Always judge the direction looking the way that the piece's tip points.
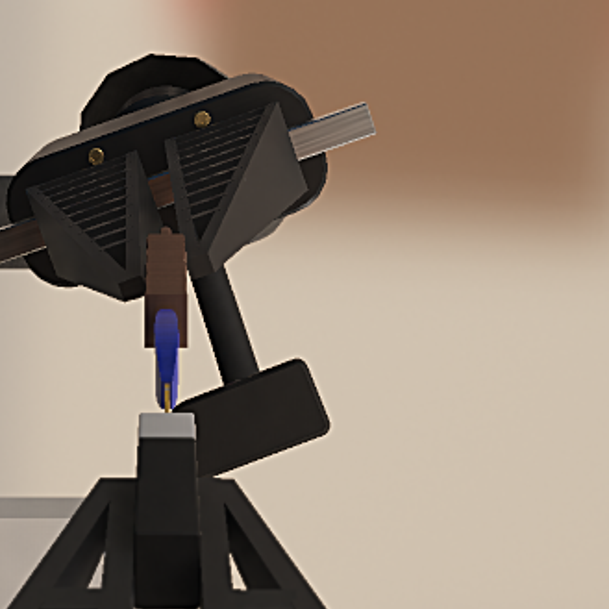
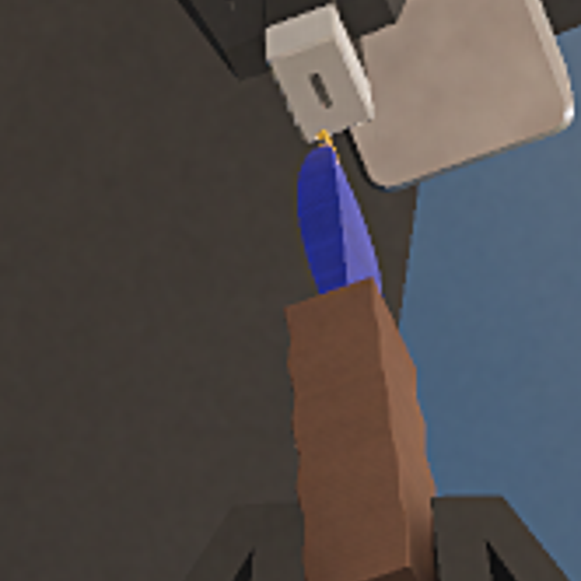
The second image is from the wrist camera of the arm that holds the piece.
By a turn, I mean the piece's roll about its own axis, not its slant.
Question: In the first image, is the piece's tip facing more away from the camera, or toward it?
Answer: toward
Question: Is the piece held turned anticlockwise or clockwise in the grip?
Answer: anticlockwise
